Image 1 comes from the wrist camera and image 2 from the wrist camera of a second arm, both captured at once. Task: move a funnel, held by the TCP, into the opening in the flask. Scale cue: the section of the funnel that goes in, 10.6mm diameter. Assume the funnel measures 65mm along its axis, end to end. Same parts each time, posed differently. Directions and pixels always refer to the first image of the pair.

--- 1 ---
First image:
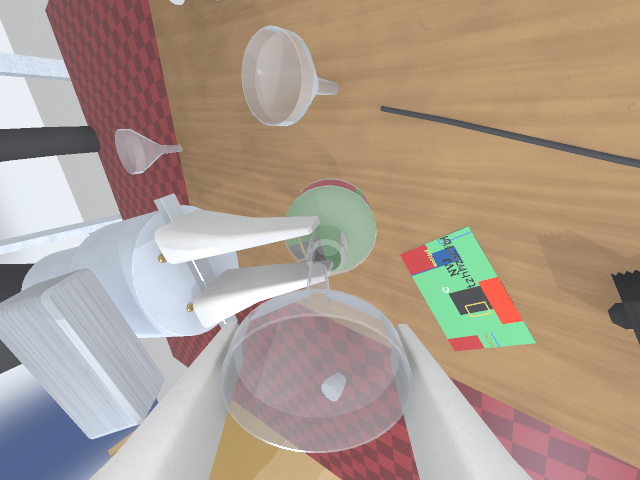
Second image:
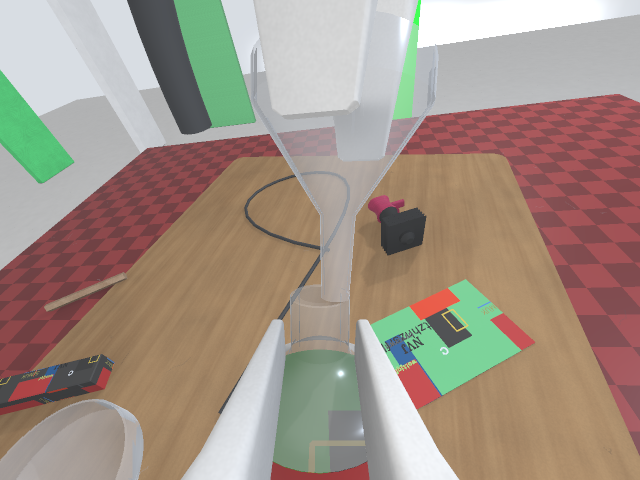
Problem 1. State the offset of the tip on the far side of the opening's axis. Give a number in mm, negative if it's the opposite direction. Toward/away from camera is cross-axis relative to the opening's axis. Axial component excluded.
+6.5
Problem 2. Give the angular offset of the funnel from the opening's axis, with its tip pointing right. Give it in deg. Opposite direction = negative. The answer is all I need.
-4
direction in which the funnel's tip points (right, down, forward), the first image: [0.00, -0.38, 0.93]

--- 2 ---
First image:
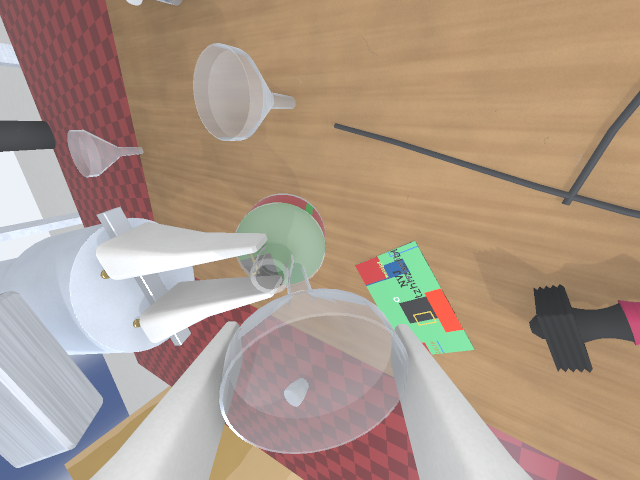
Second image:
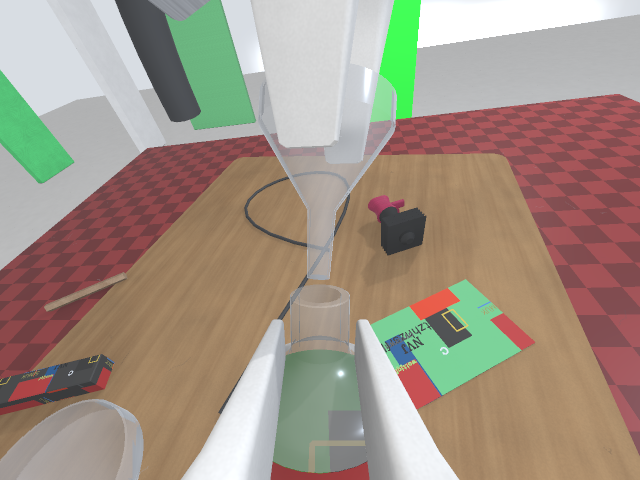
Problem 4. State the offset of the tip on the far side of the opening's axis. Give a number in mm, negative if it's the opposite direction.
-7.3
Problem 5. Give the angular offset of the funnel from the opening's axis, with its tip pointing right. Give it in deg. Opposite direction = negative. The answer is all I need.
-10
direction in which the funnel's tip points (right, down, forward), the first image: [-0.18, -0.38, 0.91]
